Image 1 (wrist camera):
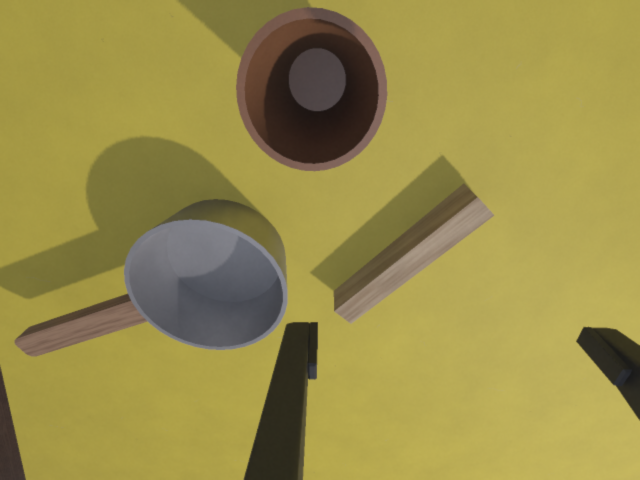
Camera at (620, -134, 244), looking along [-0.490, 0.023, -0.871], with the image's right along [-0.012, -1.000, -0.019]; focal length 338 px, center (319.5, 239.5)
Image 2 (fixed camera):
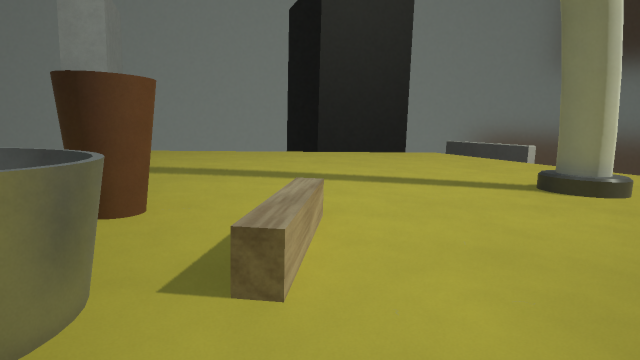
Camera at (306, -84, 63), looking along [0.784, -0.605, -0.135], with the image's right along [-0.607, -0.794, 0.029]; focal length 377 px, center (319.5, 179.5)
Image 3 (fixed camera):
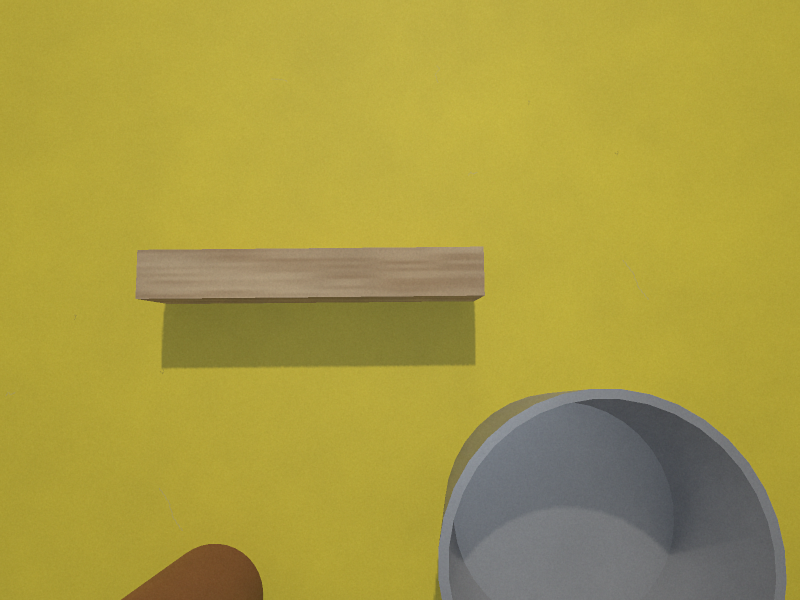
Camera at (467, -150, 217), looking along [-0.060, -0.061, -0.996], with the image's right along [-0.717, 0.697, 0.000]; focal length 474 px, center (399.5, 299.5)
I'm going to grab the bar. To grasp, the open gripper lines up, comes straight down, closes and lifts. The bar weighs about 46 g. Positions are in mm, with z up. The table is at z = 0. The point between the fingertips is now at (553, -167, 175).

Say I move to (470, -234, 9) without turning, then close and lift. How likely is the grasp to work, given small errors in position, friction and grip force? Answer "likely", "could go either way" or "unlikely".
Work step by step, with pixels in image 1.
Open fingertips: (406, 257) and (494, 259)
Their height above the table: 9 mm
Way in: a finger hits the bar at (408, 273).
Answer: unlikely
